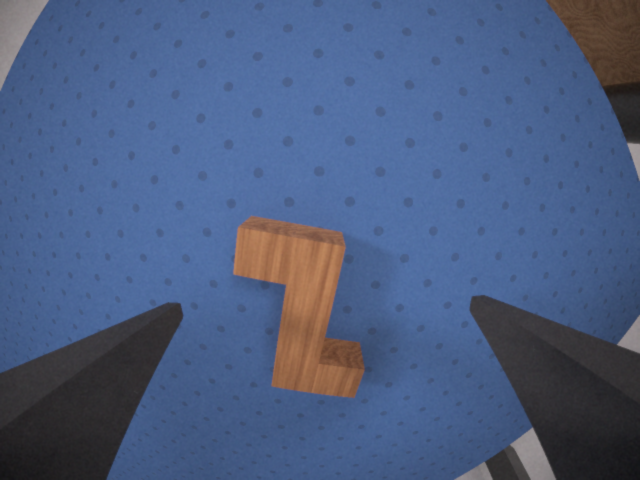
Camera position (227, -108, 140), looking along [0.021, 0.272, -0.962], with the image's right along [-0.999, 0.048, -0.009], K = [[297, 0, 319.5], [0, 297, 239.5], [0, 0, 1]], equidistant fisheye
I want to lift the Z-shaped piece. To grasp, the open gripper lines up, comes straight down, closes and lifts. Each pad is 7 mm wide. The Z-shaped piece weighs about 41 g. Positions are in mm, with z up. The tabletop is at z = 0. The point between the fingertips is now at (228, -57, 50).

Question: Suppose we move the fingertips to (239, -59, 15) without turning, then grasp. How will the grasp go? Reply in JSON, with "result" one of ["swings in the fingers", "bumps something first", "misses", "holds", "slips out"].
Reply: {"result": "holds"}

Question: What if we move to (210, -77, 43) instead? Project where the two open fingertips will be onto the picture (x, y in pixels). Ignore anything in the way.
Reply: (222, 252) and (507, 244)

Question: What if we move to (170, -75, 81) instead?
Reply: (344, 305) and (632, 273)
